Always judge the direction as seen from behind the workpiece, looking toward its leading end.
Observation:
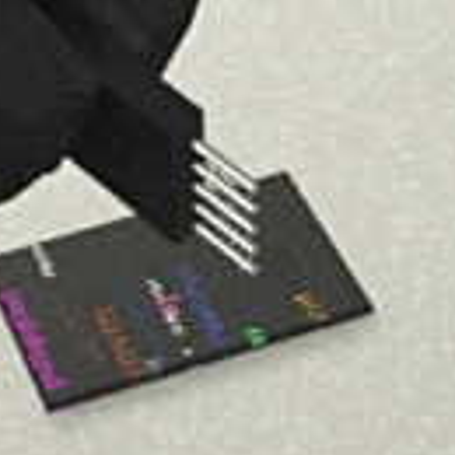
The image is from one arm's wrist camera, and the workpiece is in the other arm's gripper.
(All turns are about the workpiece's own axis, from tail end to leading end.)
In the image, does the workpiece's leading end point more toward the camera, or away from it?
Toward
